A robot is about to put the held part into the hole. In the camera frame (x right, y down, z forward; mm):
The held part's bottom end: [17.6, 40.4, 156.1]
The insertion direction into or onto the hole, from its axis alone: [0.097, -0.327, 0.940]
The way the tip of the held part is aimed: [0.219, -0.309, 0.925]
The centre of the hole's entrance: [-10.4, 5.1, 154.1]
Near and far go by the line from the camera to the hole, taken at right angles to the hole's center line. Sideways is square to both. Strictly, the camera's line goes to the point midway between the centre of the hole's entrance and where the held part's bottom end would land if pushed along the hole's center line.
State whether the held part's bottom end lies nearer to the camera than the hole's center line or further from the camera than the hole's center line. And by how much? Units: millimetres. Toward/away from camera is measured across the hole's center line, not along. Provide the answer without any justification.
Further, 29.7 mm
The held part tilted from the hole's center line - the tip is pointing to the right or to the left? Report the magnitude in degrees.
Right, 7°
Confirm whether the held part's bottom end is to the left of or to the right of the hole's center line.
Right
